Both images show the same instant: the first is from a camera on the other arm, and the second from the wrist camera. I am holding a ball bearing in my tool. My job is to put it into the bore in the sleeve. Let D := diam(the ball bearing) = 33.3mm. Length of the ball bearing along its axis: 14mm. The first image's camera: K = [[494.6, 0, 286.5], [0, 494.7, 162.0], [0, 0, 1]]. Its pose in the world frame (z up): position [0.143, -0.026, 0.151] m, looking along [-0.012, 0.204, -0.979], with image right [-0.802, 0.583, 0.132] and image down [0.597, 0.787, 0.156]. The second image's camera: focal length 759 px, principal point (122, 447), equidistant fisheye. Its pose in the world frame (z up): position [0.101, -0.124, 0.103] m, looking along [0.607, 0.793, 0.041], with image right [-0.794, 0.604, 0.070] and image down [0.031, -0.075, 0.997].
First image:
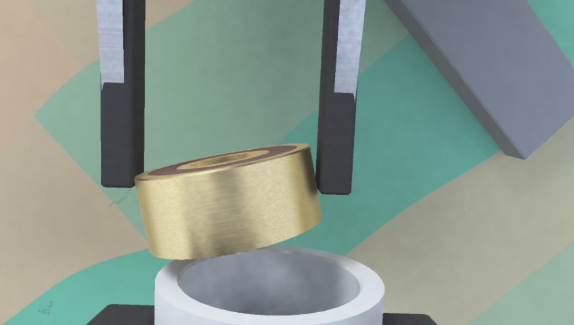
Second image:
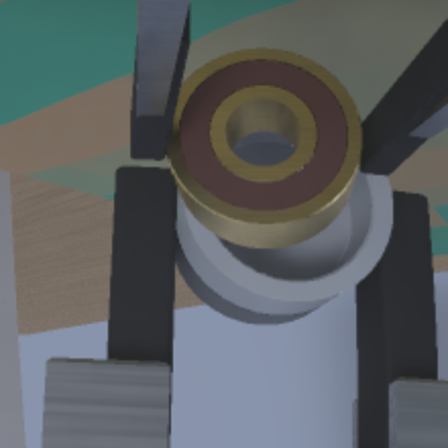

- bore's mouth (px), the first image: (270, 276)
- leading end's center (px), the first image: (236, 229)
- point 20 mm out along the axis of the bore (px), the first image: (274, 171)
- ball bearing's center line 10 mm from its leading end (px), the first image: (227, 178)
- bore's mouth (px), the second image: (291, 195)
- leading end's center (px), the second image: (264, 162)
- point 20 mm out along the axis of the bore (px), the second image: (318, 158)
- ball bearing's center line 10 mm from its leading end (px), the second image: (263, 140)
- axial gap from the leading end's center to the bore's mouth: 0.0081 m
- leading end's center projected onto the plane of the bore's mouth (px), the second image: (256, 177)
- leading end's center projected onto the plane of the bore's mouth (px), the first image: (235, 269)
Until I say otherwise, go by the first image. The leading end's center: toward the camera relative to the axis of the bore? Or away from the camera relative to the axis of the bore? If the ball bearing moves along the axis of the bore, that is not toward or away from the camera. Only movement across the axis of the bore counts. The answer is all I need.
away
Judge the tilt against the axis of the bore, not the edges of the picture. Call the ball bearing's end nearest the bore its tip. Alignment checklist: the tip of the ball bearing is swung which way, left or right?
right
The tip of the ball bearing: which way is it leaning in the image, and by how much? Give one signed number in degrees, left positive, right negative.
-12°
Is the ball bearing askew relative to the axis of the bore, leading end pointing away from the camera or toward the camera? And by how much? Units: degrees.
toward, 1°
